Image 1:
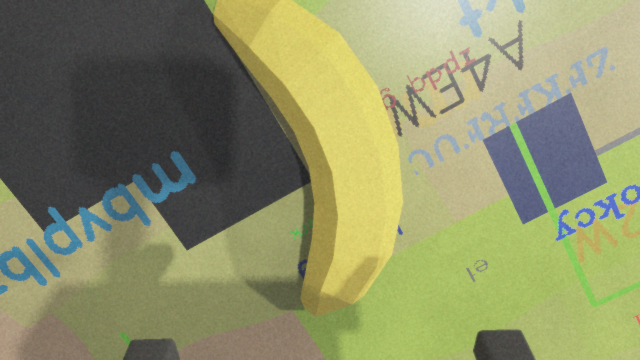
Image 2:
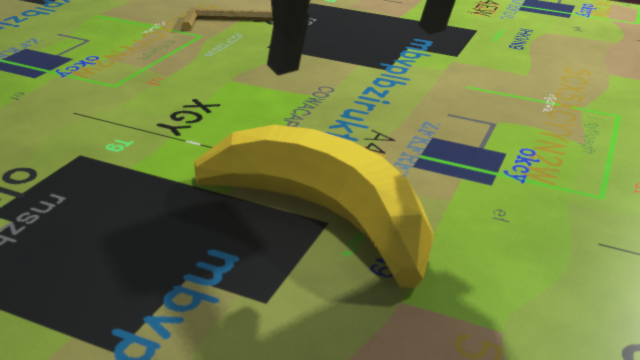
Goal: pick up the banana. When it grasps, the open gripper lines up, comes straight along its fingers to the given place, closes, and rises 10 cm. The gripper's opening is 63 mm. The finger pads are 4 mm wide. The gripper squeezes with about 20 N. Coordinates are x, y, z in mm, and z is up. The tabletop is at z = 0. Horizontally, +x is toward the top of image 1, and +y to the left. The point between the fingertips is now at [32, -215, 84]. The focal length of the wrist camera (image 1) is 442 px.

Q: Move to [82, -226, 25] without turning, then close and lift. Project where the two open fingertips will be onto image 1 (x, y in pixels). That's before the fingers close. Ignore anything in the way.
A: [257, 87] and [461, 81]

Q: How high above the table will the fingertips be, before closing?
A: 25 mm

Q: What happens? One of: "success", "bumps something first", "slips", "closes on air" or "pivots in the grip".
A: slips

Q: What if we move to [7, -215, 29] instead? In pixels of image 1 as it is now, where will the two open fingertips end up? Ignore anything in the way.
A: [232, 309] and [413, 304]

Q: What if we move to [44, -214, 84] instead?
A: [167, 301] and [473, 293]

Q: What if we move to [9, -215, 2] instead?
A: [244, 265] and [399, 261]

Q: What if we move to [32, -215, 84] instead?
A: [180, 348] and [476, 340]

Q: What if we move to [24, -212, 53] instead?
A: [203, 300] and [423, 294]

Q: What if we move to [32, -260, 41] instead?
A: [369, 256] and [575, 250]

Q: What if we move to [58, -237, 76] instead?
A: [284, 223] and [579, 215]
